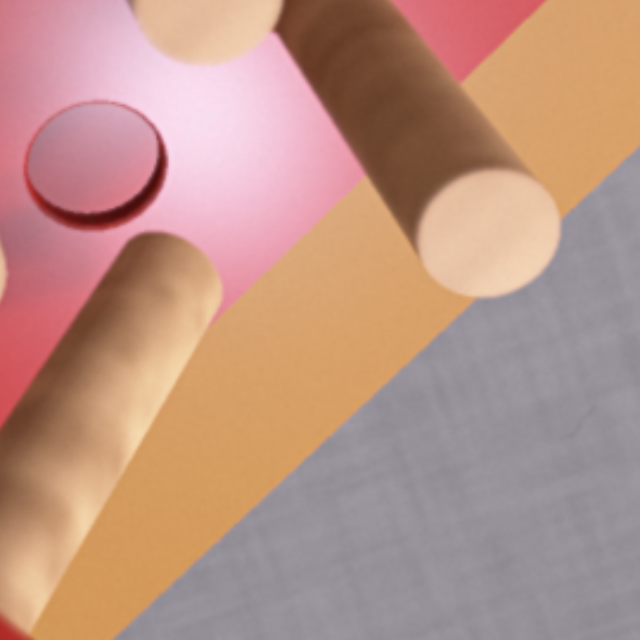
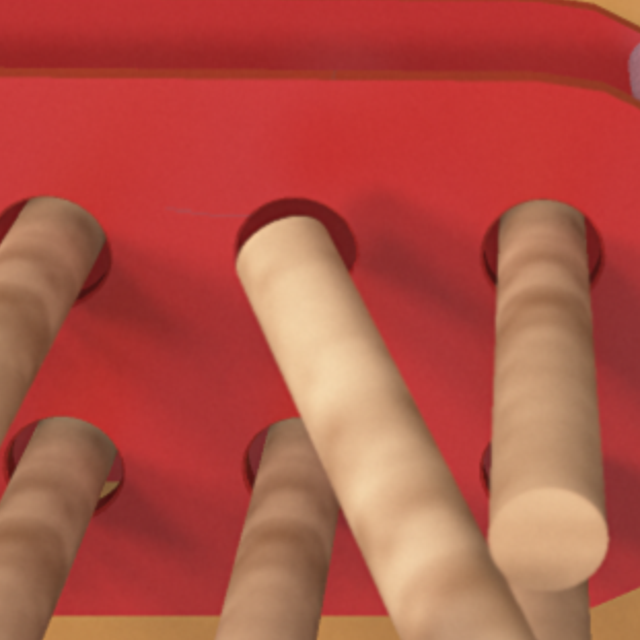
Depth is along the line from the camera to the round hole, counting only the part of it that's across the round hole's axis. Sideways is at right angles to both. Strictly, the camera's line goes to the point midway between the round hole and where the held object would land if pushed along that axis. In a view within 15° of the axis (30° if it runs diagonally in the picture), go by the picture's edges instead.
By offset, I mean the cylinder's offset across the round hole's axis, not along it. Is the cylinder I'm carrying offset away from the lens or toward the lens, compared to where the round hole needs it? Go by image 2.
It's offset toward the lens.

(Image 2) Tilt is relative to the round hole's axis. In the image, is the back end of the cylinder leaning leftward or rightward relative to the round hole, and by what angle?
Rightward, 30.8°

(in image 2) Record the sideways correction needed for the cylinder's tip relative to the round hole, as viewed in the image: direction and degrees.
Right, 30.8°

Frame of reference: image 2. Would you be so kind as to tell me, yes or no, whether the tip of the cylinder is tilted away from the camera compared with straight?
No

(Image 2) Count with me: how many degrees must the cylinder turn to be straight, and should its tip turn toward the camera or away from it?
12.7 degrees, away from the camera.

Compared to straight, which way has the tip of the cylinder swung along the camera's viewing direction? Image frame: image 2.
Toward the camera
